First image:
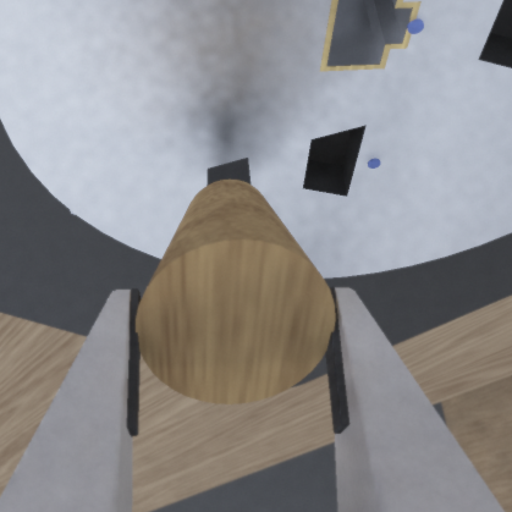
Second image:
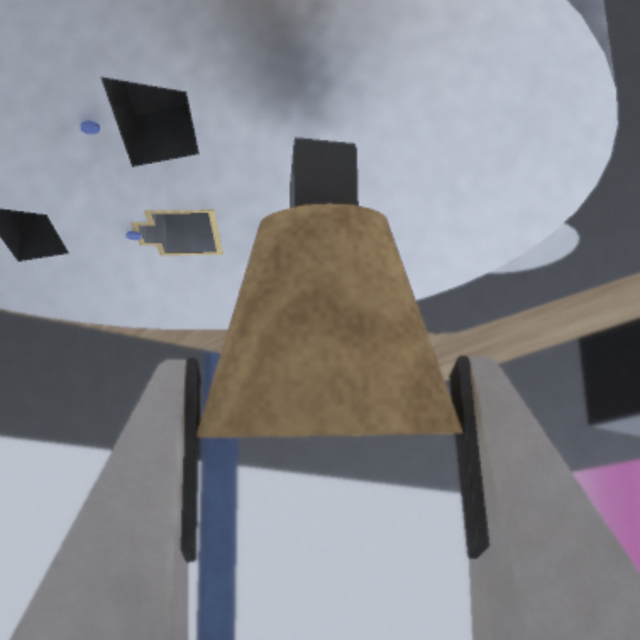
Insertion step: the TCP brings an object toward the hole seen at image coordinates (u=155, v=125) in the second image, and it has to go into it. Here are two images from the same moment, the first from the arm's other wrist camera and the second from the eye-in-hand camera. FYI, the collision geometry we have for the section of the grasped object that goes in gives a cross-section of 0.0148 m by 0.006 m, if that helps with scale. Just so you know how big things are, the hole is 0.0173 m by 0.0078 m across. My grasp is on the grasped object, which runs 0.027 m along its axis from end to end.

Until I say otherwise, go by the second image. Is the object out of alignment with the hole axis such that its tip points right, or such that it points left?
left
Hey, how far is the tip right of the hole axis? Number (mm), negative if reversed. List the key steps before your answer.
Tip at (321, 159), hole at (155, 125)
Gap along the axis ≈ 4.6 mm
Pushed straight in, it lands at (320, 119)
Its miss has a component of 165.3 px right
Scale that way ≈ 9.82 px/mm
Offset = 165.3 / 9.82 = 16.8 mm
Answer: +16.8
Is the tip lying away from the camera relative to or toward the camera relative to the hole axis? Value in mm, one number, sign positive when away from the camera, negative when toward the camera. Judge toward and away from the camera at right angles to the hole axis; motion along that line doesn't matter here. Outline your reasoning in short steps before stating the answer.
The second image: tip at (321, 159), hole at (155, 125)
The first image: tip at (225, 194), hole at (331, 164)
Let g be the gap along the axis, d the offset away from the second image's camera, and s the offset to the right in the second image
s ≈ 16.8 mm
In the second image it looks 2.1 mm out along the axis: 0.85 g + 0.52 d - 0.05 s = 2.1
In the first image it looks 1.4 mm out along the axis: 0.78 g - 0.59 d - 0.2 s = 1.4
Solving: g = 4.6 mm, d = -1.9 mm
Answer: -1.9
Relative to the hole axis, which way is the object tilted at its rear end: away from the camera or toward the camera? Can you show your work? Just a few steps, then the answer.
If it were straight, the object would be seen about 61° from end-on
It's seen about 73° from end-on
Its rear end leans 73 - 61 = 12° away from the camera, so its tip points toward the camera
Answer: away
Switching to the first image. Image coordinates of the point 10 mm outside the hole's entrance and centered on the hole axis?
(340, 215)
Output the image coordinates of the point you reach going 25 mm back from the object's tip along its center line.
(233, 318)
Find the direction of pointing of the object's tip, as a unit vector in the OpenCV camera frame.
[-0.01, -0.72, 0.70]
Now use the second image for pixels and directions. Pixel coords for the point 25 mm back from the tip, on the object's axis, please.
(326, 410)
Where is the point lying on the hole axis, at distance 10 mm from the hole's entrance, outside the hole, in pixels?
(150, 213)
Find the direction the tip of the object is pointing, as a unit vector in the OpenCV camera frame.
[-0.02, -0.99, 0.12]
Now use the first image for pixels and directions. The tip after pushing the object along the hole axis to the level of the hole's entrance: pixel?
(224, 171)
